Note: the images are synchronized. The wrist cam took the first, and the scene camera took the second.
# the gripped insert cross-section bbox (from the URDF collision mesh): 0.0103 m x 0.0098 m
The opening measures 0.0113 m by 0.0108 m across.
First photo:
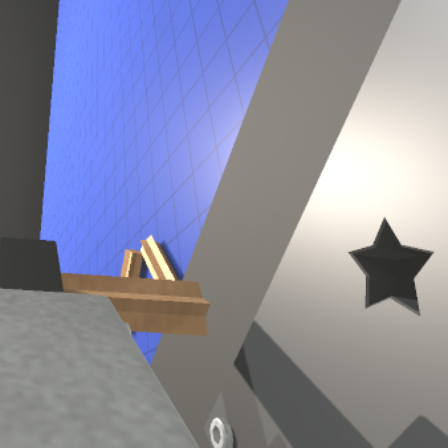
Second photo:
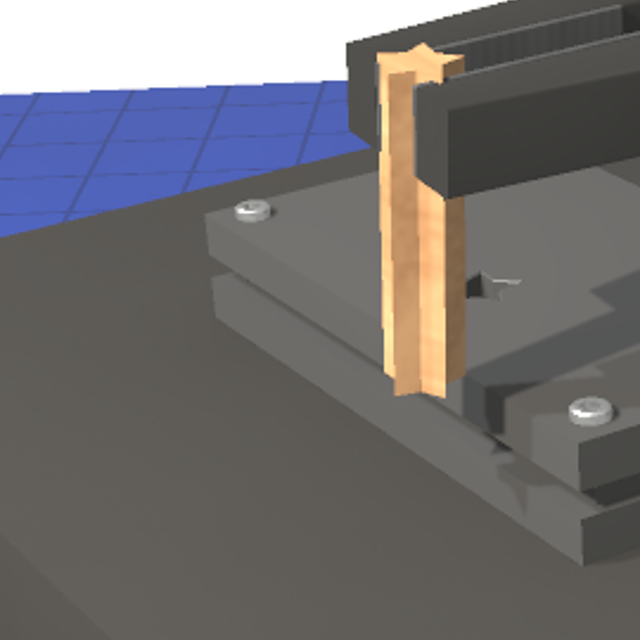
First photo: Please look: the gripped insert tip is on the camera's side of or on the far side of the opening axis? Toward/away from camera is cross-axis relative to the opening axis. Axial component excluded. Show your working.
The first photo: tip at (199, 309), opening at (388, 268)
The second photo: tip at (423, 380), opening at (477, 287)
Let g be the gap along the axis, d the offset away from the first photo's camera, and s the offset downward in the first photo
s ≈ 10.5 mm
In the first photo it looks 29.6 mm out along the axis: 0.72 g + 0.69 d - 0.07 s = 29.6
In the second photo it looks -11.1 mm out along the axis: 0.93 g - 0.33 d - 0.16 s = -11.1
Solving: g = 4.0 mm, d = 39.8 mm
Answer: far side

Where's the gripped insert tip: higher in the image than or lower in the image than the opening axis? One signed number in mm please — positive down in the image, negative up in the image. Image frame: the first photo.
10.5

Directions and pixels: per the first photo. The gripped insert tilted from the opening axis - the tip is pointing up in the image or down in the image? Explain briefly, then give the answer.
Tip at (199, 309)
10 mm back along its center line: (150, 306)
If it were straight, that would be at (151, 302)
The difference has a component of 4.4 px down in the image
At about 5.26 px/mm, that's 4.4 / 5.26 = 0.8 mm
Its back end leans asin(0.8 / 10) = 5° that way, so its tip points up in the image
Answer: up

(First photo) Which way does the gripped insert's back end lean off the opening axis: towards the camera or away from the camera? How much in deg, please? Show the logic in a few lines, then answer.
If it were straight, the gripped insert would be seen about 63° from end-on
It's seen about 67° from end-on
Its back end leans 67 - 63 = 4° away from the camera, so its tip points towards the camera
Answer: away, 4 degrees

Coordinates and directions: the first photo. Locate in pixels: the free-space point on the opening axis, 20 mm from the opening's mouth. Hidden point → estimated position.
(236, 243)

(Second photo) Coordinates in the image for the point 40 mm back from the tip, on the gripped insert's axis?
(419, 80)

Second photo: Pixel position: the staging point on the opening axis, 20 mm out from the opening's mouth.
(469, 149)

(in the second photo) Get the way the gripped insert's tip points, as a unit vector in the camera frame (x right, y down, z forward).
[0.01, 0.85, 0.53]

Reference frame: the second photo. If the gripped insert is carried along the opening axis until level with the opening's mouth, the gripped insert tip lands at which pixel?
(426, 409)

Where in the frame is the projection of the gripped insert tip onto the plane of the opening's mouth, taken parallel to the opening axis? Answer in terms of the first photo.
(218, 312)

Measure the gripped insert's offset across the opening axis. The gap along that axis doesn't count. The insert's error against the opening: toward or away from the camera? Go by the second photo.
Toward

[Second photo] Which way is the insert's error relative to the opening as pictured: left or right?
Left

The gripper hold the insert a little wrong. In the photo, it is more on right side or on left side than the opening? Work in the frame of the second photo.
Left side
